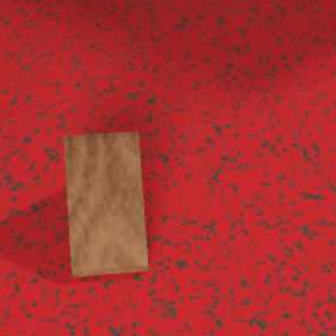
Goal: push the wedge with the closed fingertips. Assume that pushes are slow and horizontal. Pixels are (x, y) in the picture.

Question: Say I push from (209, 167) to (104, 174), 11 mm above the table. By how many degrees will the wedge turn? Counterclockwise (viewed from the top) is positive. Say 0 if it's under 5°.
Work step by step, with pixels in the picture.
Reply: In the picture, it goes mostly left.
The center of mass is at (105, 198). Projected to the push's height, it's at (105, 192).
The push's line passes above the center of mass.
Pushing left, above the center of mass, turns it counterclockwise.
Answer: 47
